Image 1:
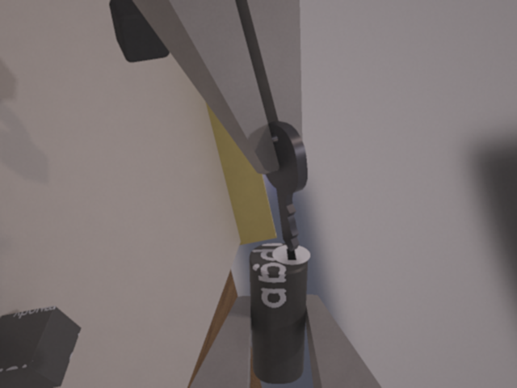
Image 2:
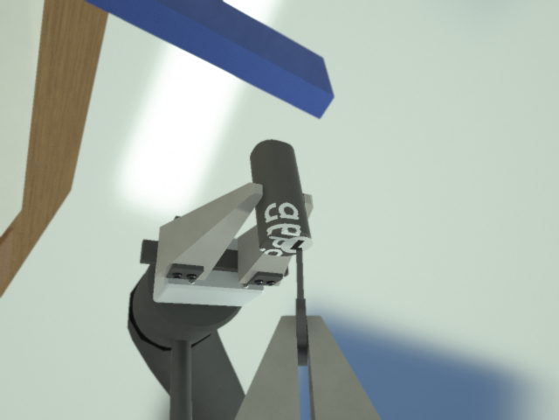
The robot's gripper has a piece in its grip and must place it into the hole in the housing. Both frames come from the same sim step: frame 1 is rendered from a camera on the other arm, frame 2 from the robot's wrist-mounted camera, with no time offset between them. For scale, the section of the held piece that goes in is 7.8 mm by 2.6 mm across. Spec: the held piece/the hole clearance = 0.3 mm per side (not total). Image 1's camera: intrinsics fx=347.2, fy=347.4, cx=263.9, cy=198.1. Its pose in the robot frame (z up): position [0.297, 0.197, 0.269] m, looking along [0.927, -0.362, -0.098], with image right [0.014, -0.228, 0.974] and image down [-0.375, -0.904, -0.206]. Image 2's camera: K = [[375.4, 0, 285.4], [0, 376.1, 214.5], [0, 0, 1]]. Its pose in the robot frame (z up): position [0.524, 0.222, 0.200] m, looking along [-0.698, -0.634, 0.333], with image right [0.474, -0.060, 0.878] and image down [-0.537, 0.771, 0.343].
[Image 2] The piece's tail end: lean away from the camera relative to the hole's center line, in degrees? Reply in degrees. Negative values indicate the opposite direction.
-2
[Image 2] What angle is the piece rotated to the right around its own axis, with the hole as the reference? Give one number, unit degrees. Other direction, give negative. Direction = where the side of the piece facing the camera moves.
-29
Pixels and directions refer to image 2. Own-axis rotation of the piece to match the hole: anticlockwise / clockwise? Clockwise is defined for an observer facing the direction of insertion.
clockwise
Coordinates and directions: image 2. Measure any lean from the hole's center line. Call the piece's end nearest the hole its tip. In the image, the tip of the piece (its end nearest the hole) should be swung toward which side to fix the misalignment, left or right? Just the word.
left
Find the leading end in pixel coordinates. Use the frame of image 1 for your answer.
(292, 248)
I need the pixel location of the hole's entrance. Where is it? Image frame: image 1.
(291, 254)
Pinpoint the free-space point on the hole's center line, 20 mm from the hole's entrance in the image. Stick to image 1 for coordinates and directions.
(292, 204)
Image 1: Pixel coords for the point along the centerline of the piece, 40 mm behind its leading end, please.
(279, 142)
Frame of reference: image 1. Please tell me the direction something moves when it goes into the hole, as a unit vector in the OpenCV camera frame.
[0.01, 0.93, 0.37]
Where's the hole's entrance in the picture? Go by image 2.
(297, 244)
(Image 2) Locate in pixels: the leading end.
(299, 248)
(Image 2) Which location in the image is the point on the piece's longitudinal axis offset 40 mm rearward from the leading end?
(301, 345)
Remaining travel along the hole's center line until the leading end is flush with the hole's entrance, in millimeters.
2.1 mm
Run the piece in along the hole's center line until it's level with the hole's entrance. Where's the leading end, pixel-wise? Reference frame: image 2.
(298, 244)
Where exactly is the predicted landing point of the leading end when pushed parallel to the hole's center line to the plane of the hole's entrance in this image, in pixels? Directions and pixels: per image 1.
(292, 253)
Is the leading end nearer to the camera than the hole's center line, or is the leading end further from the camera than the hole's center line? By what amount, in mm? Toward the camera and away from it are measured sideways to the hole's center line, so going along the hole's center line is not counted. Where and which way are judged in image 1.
further, 0.5 mm
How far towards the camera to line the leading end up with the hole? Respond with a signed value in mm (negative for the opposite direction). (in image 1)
0.5
